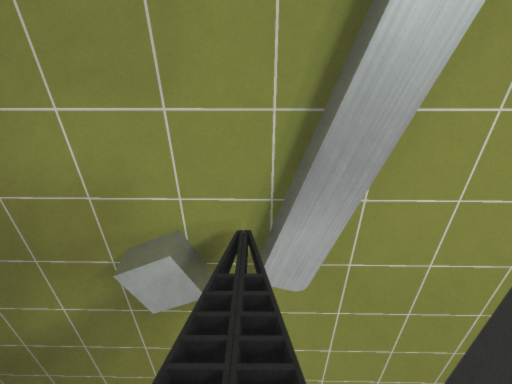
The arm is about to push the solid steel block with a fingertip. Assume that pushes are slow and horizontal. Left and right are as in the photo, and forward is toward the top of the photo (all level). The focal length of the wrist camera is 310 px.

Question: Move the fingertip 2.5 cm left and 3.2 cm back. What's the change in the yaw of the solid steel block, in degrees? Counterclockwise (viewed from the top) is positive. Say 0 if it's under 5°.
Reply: -27
